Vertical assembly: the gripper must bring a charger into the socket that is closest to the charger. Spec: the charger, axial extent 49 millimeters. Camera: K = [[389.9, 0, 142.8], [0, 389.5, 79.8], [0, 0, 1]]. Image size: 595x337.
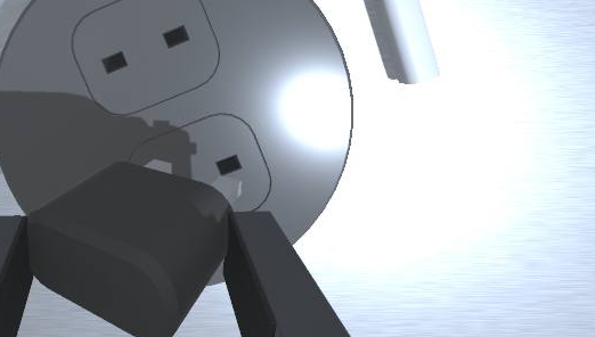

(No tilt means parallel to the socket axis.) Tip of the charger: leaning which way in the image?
Right
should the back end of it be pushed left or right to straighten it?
right
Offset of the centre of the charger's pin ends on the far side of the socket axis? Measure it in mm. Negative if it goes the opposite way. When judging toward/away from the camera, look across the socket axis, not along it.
-7
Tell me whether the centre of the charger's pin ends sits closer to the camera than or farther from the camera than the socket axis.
Closer
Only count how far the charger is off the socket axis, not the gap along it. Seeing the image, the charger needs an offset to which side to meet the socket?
The right
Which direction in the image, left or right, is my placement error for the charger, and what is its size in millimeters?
Left, 1 mm
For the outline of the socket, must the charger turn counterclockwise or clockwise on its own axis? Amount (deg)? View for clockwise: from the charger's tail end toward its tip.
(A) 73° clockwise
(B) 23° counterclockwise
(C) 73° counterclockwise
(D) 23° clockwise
B
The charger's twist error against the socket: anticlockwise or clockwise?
The twist error is clockwise.
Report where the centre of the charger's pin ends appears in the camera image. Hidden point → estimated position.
(195, 174)
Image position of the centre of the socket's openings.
(198, 177)
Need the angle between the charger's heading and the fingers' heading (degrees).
36
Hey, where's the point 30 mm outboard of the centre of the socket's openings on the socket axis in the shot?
(208, 217)
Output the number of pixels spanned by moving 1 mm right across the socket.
3.0
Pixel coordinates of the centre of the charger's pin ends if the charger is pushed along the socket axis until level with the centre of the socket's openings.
(191, 158)
